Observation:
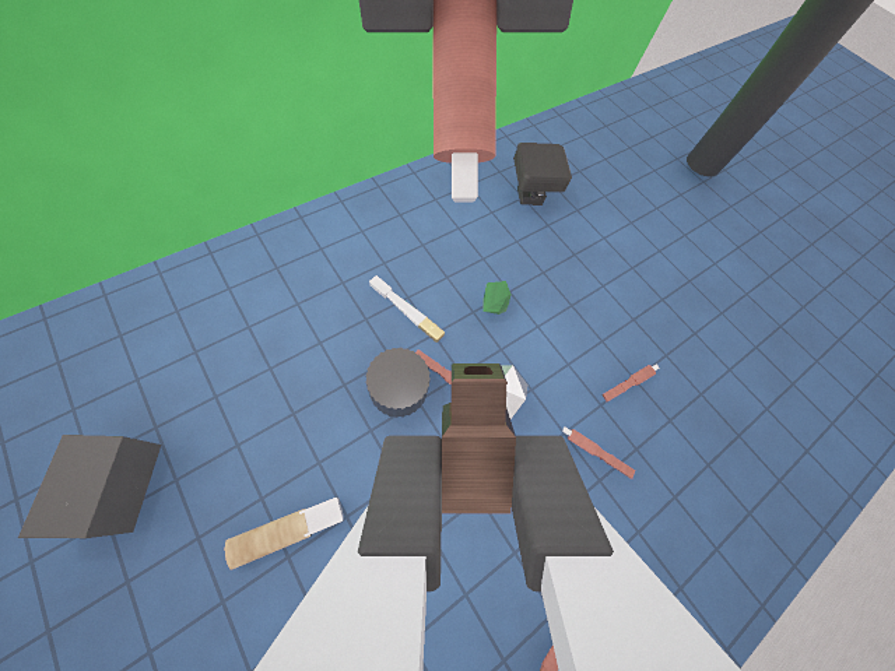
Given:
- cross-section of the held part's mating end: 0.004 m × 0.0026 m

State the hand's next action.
Swing the held part's rear end 12.9° toward the viewer, pivoting on its tip. Move the held part 2.6 mm to the right and 9.1 mm toward the viewer. Then slide it straight in.
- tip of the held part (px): [464, 199]
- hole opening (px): [477, 370]
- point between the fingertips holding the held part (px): [464, 26]
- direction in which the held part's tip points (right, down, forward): [0.00, 1.00, 0.09]
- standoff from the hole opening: 24.9 mm
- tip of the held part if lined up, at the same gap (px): [482, 196]
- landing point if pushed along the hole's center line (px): [462, 349]
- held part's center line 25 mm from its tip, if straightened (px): [466, 2]
